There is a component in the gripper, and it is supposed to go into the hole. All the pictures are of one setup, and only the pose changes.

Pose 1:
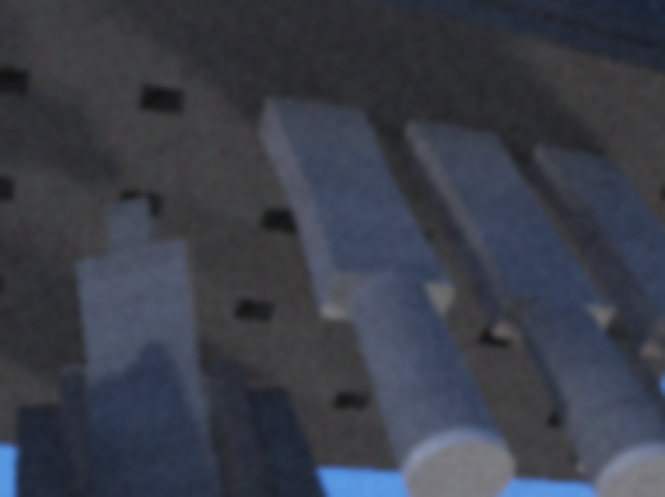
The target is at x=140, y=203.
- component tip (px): x=128, y=209

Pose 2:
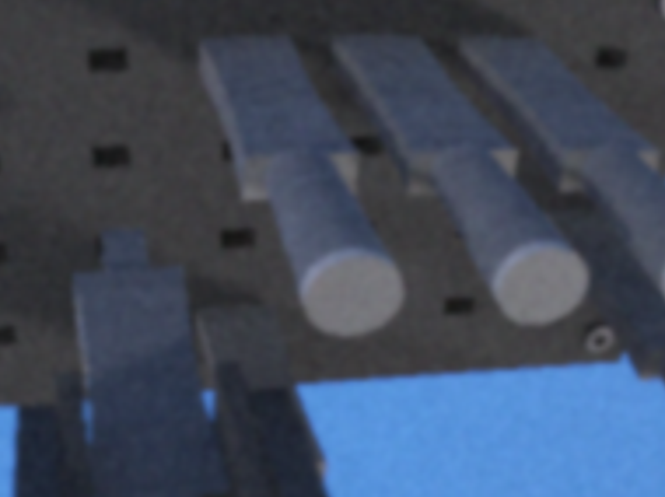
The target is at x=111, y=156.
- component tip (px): x=122, y=239

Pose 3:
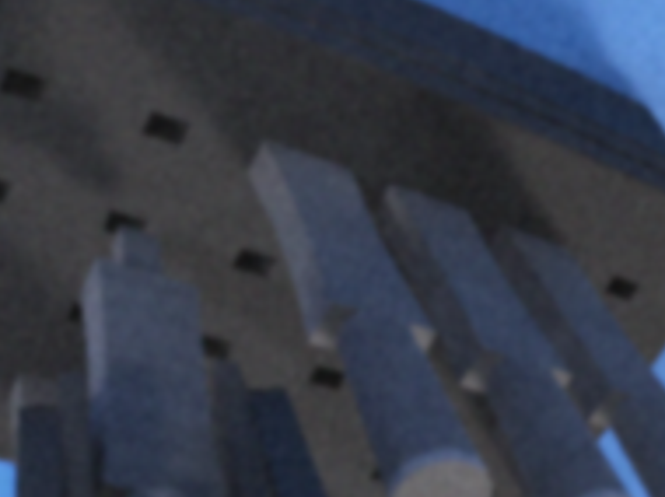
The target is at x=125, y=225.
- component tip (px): x=135, y=240

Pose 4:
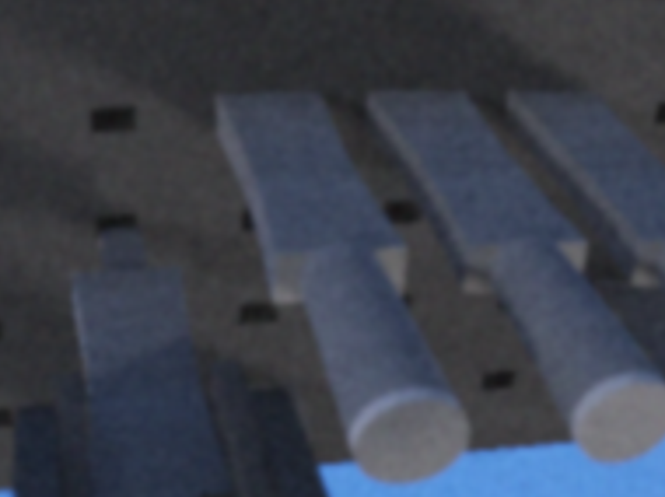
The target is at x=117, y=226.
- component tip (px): x=120, y=239

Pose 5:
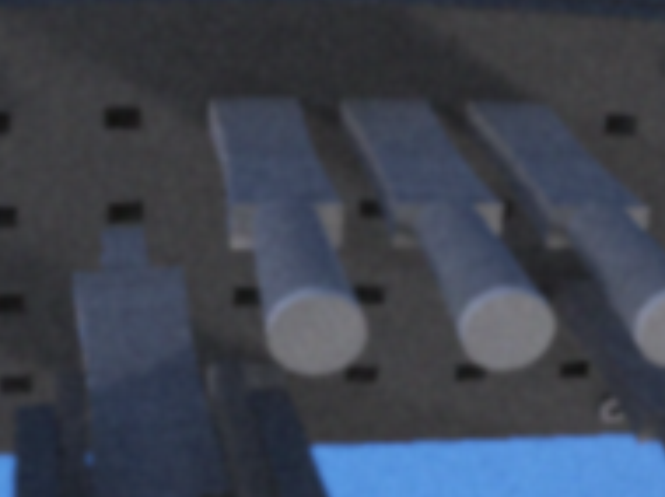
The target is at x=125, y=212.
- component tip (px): x=122, y=239
